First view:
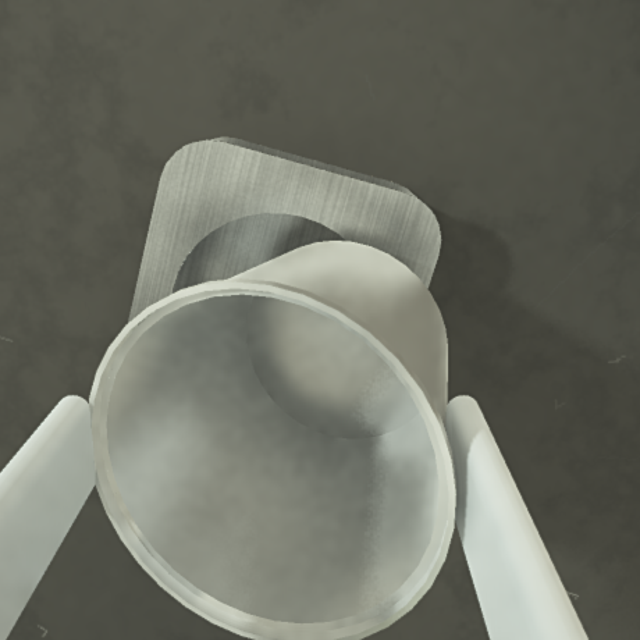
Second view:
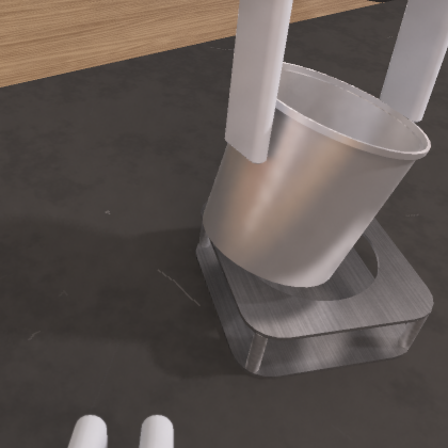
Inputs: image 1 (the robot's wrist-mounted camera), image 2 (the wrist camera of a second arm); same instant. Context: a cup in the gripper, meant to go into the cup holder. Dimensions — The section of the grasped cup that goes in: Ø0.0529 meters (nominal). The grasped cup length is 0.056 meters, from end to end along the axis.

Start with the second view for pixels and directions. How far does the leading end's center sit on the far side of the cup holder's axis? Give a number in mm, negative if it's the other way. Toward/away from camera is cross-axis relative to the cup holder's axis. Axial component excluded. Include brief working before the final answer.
The second view: leading end at (268, 239), cup holder at (306, 247)
The first view: leading end at (341, 343), cup holder at (275, 317)
Let g be the gap along the axis, d the offset away from the second view's camera, and s the offset to the right in the second view
s ≈ -14.7 mm
In the second view it looks -1.1 mm out along the axis: 0.77 g + 0.64 d + 0.03 s = -1.1
In the first view it looks 17.8 mm across the axis (right is positive): -0.54 d - 0.84 s = 17.8
Solving: g = 7.5 mm, d = -10.1 mm
Answer: -10.1

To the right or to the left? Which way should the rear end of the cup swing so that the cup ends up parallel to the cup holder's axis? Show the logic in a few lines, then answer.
Leading end at (268, 239)
50 mm back along its center line: (331, 118)
If it were straight, that would be at (298, 120)
The difference has a component of 31.1 px to the right
At about 3.18 px/mm, that's 31.1 / 3.18 = 9.8 mm
Its rear end leans asin(9.8 / 50) = 11° that way, so its leading end points to the left
Answer: left

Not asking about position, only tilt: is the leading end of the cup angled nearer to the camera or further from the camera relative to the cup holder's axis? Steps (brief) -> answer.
If it were straight, the cup would be seen about 50° from end-on
It's seen about 61° from end-on
Its rear end leans 61 - 50 = 11° further from the camera, so its leading end points nearer to the camera
Answer: nearer

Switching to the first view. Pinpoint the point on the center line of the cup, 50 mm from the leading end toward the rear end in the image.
(267, 453)

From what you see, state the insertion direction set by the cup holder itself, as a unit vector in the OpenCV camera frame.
[0.00, -0.19, 0.98]

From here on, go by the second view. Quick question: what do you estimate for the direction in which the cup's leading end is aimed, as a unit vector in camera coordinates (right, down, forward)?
[-0.32, 0.77, 0.55]

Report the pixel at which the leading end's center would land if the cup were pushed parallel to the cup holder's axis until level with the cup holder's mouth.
(265, 253)

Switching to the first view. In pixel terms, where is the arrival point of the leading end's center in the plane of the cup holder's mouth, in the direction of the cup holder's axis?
(340, 332)
